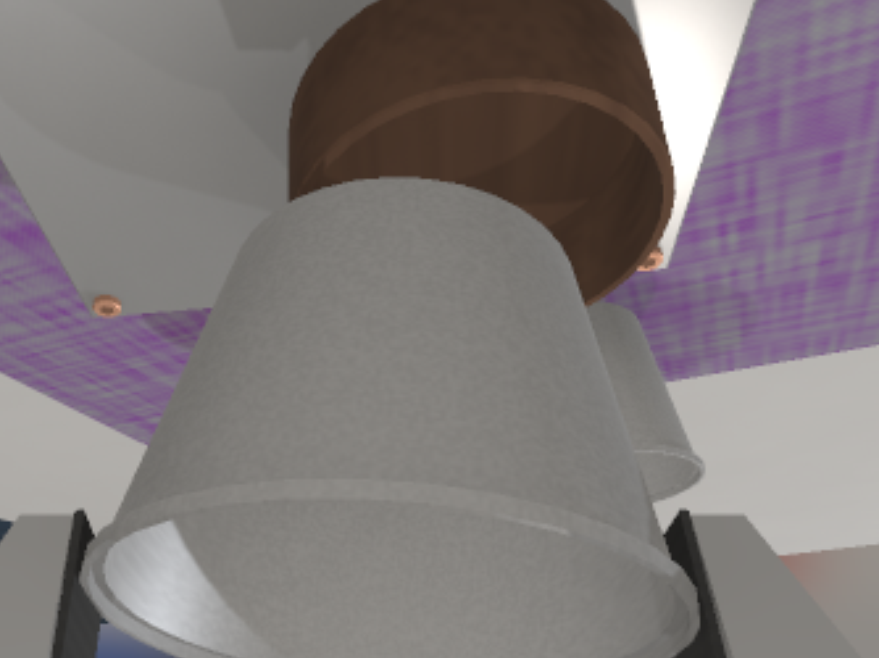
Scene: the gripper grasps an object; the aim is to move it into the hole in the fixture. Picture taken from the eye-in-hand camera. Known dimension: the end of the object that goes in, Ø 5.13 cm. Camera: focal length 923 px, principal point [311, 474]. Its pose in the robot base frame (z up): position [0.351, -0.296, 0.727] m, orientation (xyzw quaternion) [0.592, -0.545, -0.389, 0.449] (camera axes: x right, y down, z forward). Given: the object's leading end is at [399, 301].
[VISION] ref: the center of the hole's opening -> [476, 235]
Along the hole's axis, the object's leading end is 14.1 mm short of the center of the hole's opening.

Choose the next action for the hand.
Tilt the object's rear end 6 deg to the right, pivoting on its leading end. Shift the object 13 mm to the right and 4 mm further from the camera. Then push it straight in.
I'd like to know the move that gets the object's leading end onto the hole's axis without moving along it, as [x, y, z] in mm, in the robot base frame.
[-0.2, -13.2, 0.5]
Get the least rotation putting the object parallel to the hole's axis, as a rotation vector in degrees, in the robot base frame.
[6, 0, -1]
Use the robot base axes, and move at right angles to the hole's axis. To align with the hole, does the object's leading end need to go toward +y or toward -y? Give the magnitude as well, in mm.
13 mm -y
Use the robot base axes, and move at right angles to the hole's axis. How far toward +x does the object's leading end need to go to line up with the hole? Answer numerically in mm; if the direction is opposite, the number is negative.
0
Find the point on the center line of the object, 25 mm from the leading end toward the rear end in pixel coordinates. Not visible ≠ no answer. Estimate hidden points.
[390, 445]
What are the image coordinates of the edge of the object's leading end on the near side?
[381, 178]
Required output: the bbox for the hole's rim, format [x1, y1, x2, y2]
[299, 91, 662, 337]
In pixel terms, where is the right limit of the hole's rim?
[661, 213]
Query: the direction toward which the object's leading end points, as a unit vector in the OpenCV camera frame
[0.09, -0.89, 0.45]
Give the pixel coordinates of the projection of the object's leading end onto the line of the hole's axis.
[484, 307]
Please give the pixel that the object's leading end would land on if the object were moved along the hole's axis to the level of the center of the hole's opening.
[395, 229]
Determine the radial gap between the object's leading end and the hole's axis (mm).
13
